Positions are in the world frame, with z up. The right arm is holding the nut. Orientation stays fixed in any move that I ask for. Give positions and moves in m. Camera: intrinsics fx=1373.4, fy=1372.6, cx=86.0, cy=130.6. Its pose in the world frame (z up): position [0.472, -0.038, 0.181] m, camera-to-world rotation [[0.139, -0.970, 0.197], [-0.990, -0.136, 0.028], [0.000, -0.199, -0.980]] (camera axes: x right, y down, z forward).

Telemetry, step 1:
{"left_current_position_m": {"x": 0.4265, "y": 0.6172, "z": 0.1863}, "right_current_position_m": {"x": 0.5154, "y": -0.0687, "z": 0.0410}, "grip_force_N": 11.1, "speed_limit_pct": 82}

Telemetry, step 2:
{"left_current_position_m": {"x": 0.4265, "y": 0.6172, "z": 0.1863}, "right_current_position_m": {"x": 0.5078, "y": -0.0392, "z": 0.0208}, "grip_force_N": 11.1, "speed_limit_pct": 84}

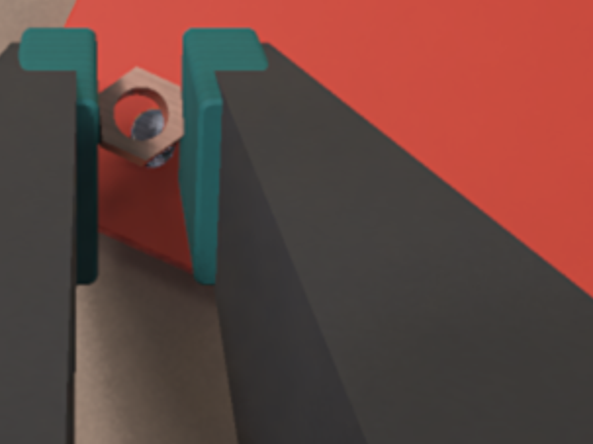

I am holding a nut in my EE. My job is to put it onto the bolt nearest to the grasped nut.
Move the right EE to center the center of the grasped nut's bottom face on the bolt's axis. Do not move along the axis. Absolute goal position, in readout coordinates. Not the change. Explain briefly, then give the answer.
Now at {"x": 0.5078, "y": -0.0392, "z": 0.0208}
Move by {"x": 0.0003, "y": -0.0025, "z": 0.0000}
x: 0.5078 + 0.0003 = 0.5081
y: -0.0392 - 0.0025 = -0.0417
z: 0.0208 + 0.0000 = 0.0208
Final answer: {"x": 0.5081, "y": -0.0417, "z": 0.0208}

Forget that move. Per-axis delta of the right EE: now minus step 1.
{"x": -0.0076, "y": 0.0295, "z": -0.0202}

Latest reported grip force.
11.1 N
